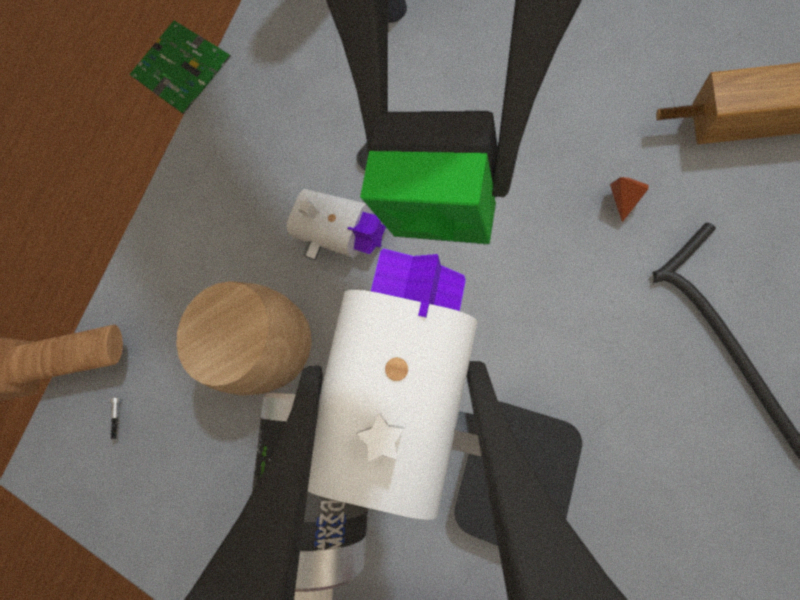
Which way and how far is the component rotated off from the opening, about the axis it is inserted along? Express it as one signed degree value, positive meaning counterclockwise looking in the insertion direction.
-17°
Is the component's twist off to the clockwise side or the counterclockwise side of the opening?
clockwise
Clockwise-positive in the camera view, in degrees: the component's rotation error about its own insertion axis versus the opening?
17°
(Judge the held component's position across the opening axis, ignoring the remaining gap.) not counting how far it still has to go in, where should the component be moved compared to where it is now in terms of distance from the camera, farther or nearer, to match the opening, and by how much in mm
farther, 4 mm
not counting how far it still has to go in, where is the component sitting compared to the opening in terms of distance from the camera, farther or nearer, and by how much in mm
nearer, 4 mm
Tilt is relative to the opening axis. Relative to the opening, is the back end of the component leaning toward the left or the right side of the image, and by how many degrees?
Toward the left side, 2 degrees
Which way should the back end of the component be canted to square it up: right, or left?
It should be canted right.
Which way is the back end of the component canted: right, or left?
It's canted left.
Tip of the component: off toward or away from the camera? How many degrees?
Away, 4°
